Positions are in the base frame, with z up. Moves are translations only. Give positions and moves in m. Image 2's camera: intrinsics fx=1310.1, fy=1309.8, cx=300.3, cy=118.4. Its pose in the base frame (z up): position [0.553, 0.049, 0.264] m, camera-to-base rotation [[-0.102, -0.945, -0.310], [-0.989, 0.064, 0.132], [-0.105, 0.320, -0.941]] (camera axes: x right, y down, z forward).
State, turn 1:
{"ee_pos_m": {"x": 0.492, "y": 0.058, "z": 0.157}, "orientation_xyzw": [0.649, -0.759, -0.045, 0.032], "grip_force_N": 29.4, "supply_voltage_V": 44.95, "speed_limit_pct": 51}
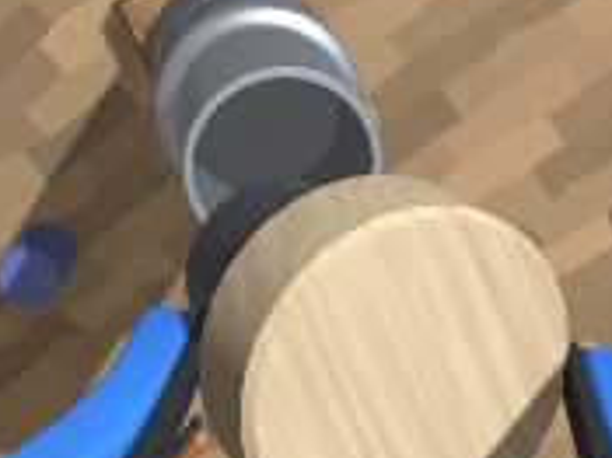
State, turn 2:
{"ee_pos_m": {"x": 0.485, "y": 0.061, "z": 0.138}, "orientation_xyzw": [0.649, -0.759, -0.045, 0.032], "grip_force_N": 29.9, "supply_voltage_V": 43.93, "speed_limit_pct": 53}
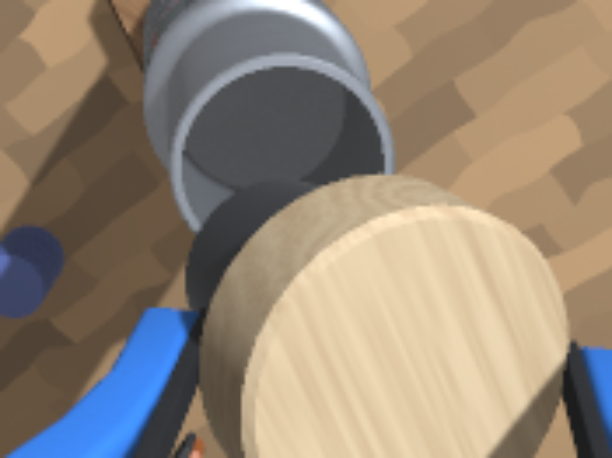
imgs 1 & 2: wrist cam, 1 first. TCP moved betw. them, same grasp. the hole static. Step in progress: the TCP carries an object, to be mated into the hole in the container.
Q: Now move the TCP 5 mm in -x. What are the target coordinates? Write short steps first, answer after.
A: Now at {"x": 0.485, "y": 0.061, "z": 0.138}
Move by {"x": -0.005, "y": 0.000, "z": 0.000}
x: 0.485 - 0.005 = 0.480
y: 0.061 + 0.000 = 0.061
z: 0.138 + 0.000 = 0.138
Final answer: {"x": 0.480, "y": 0.061, "z": 0.138}
